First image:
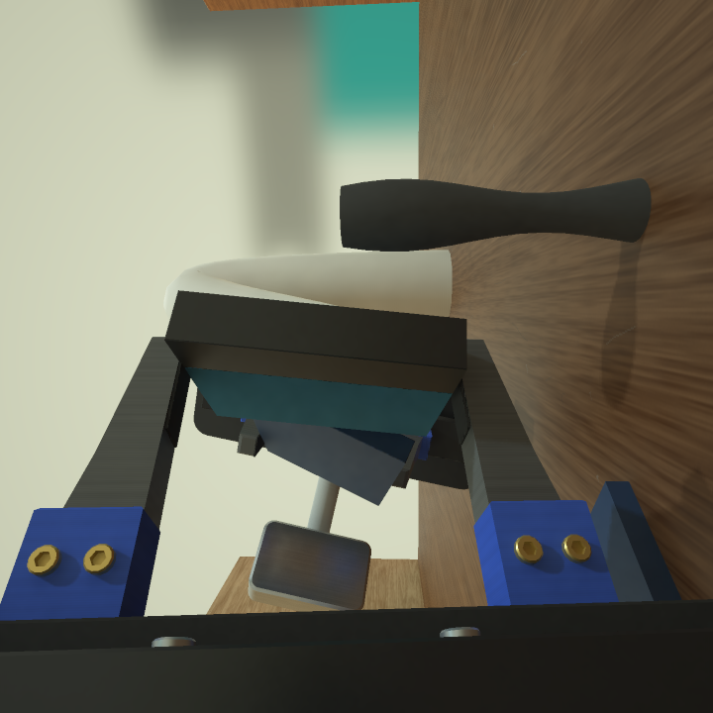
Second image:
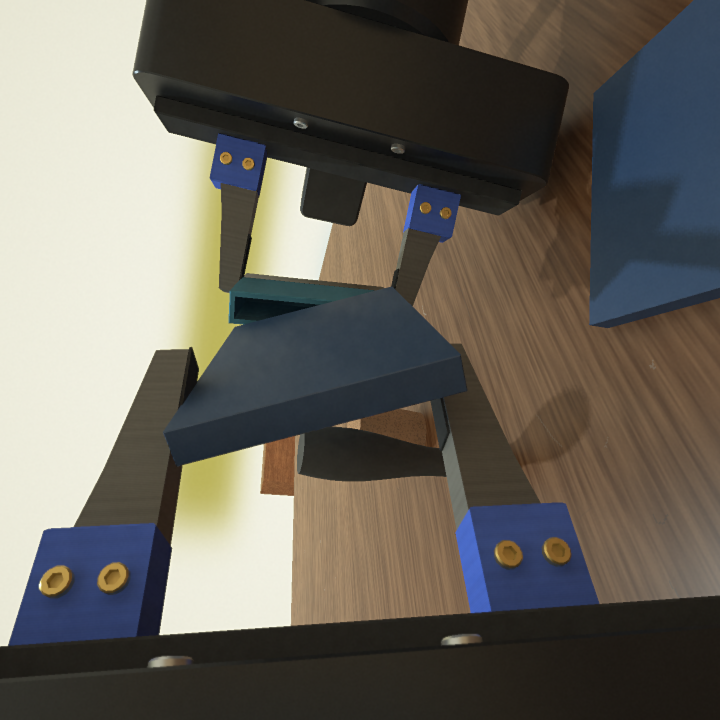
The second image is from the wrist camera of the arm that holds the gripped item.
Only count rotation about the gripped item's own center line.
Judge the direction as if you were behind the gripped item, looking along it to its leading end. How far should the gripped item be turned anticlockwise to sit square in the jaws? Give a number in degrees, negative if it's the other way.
-14
